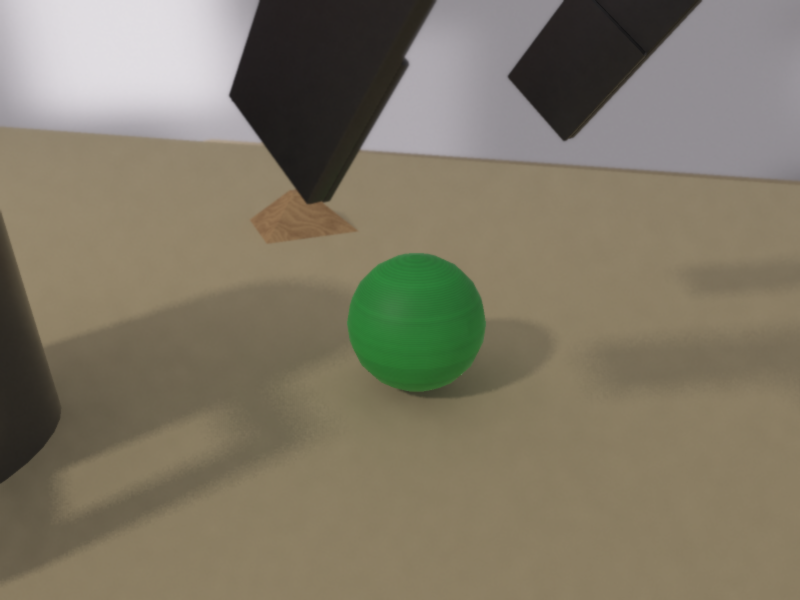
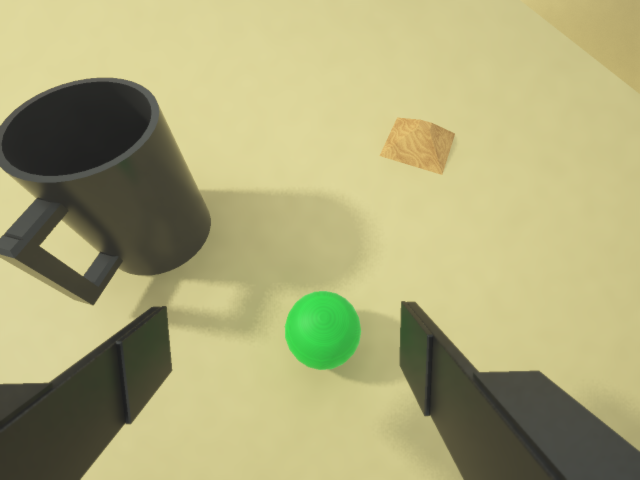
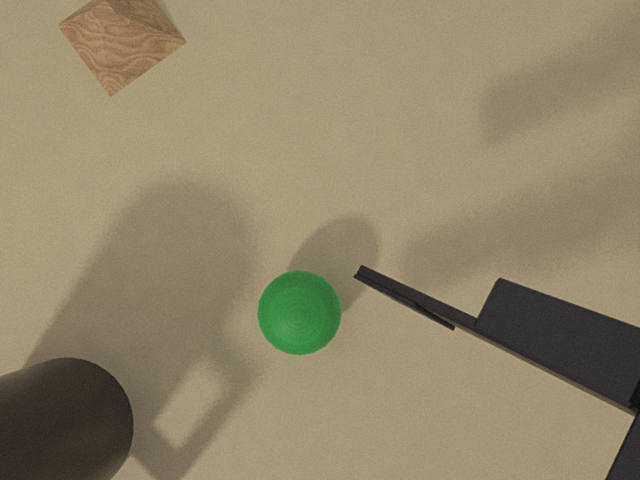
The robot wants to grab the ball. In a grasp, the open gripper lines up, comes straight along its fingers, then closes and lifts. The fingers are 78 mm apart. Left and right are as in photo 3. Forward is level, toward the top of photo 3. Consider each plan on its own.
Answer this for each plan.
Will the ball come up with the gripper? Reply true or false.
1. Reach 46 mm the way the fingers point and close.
false
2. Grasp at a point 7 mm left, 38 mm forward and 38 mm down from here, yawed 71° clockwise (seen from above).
false
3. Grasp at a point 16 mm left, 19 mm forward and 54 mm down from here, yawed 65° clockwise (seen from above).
true
